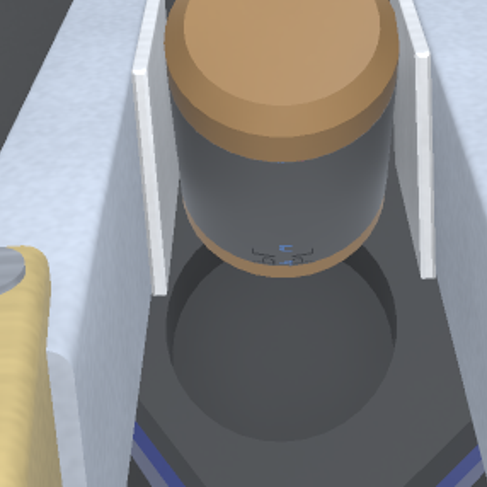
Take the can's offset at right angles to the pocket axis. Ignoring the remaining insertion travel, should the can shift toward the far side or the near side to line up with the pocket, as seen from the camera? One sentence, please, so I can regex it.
It should shift toward the far side.
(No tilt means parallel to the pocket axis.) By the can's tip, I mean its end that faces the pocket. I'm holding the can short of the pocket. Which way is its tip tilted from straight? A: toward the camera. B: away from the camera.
A
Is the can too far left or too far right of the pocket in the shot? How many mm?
Right, 1 mm
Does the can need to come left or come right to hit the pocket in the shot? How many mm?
Left, 1 mm
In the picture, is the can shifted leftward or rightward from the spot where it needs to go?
It's shifted rightward.
